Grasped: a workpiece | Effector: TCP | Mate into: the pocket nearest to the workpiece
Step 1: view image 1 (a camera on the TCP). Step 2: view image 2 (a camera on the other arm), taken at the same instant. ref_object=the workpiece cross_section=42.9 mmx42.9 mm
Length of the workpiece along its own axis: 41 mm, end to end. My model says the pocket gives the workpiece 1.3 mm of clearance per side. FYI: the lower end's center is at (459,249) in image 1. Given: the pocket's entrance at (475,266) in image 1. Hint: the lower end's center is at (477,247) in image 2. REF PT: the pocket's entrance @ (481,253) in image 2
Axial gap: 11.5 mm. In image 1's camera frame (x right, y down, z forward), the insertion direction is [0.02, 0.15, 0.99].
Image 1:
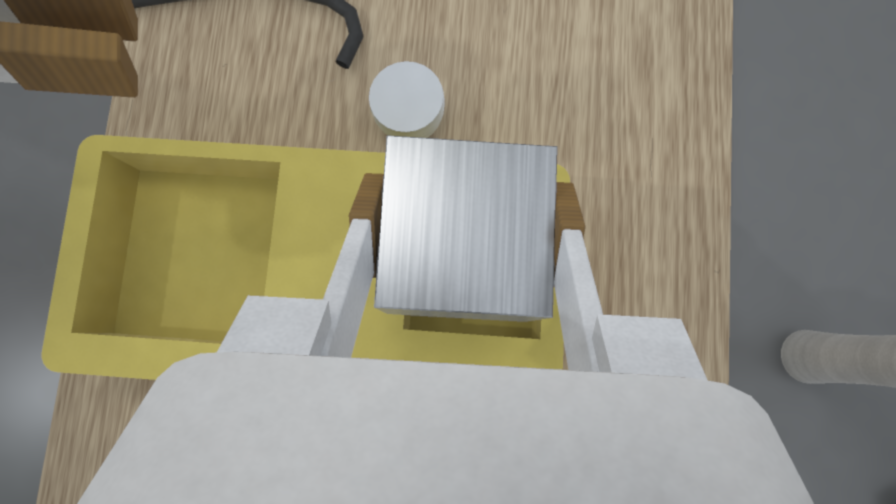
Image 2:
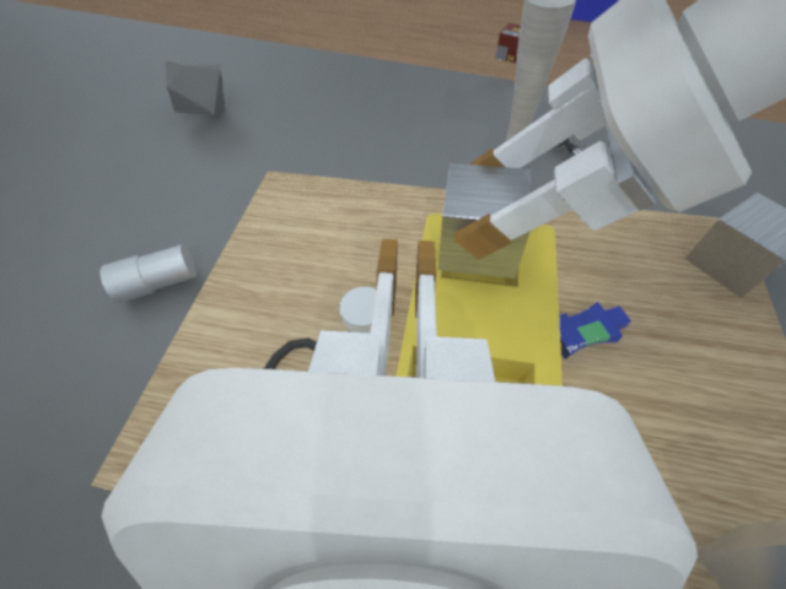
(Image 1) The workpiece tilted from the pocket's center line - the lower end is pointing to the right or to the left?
Left

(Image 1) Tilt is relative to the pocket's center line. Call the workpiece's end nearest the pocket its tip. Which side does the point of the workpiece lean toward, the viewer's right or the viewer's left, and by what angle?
The viewer's left, 3°

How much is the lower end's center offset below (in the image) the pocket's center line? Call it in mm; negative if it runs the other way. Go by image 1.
-3.7

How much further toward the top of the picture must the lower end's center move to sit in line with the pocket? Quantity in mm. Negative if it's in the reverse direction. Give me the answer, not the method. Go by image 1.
-3.7

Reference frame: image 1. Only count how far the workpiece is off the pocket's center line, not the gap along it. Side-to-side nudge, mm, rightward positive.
5.4 mm

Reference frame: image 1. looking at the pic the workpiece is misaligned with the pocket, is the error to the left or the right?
to the left

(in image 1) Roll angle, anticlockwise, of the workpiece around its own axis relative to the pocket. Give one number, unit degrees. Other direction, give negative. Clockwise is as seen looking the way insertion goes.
+1
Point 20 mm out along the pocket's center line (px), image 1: (477,257)
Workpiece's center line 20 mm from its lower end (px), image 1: (463,239)
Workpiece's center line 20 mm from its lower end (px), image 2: (482,221)
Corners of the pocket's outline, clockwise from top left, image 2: (448,223), (519,230), (518,287), (440,277)
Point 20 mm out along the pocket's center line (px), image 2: (486,230)
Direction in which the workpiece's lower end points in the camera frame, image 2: [0.03, 0.61, 0.79]
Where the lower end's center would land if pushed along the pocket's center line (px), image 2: (475,259)
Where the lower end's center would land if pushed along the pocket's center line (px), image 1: (459,255)

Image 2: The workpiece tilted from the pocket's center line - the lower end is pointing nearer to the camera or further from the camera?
Nearer

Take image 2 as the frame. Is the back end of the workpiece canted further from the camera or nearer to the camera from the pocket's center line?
Further
